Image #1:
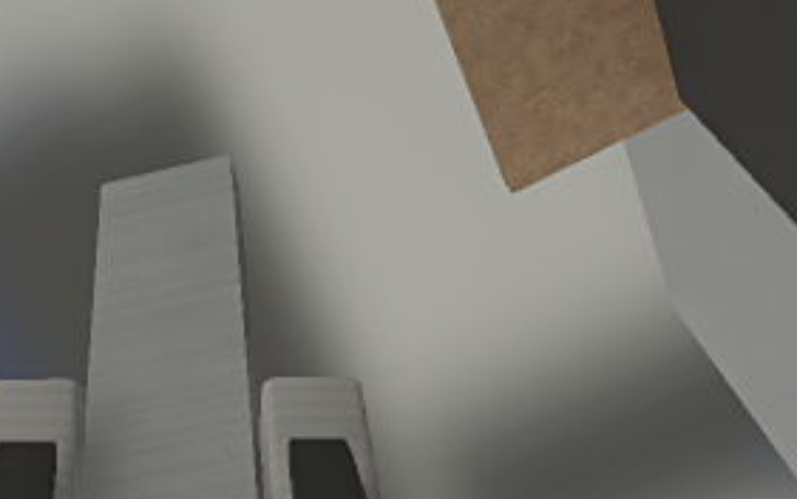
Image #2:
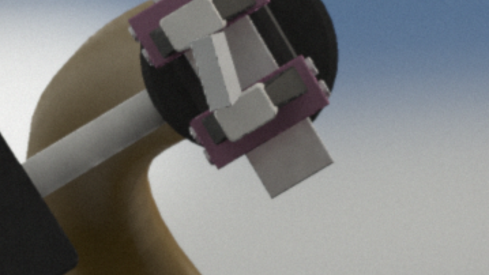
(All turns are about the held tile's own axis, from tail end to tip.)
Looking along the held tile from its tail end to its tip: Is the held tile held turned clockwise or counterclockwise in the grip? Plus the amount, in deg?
Counterclockwise, 15°

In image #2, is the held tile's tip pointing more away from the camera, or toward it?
Toward

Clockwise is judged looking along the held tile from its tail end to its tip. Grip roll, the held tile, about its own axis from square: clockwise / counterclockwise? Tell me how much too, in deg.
Counterclockwise, 15°

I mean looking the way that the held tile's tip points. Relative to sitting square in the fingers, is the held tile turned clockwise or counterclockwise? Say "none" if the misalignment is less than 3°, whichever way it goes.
Counterclockwise
